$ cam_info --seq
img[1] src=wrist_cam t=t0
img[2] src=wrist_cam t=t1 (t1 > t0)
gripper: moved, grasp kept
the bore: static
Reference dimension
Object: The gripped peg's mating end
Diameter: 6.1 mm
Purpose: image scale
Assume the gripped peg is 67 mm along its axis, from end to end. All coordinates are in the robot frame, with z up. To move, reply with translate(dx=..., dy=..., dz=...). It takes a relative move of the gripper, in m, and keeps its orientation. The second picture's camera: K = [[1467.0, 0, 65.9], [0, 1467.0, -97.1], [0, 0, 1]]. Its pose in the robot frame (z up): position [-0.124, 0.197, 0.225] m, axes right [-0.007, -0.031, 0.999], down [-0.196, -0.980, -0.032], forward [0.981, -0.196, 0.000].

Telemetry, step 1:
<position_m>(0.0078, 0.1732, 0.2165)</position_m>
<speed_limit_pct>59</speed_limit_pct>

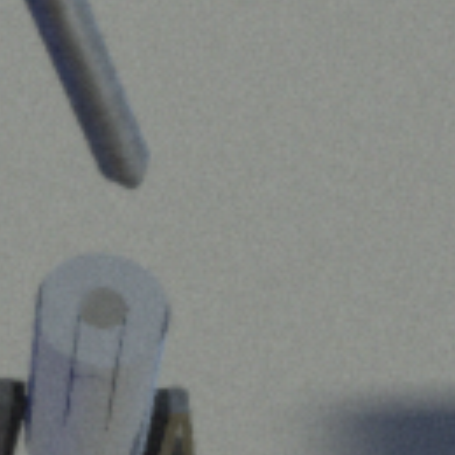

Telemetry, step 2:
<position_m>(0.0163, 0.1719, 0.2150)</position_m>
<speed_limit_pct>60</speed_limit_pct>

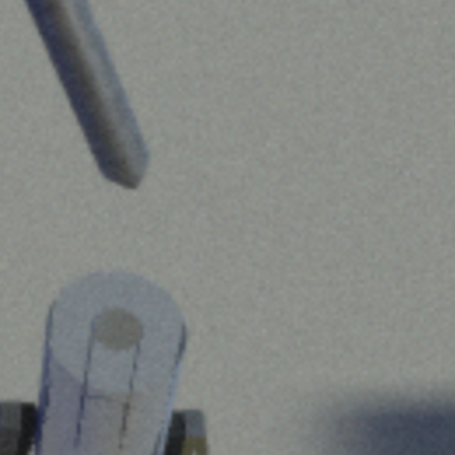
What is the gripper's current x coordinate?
0.0163 m

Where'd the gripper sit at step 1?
(0.0078, 0.1732, 0.2165)

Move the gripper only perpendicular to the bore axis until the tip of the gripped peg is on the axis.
translate(dx=-0.0009, dy=-0.0005, dz=0.0005)
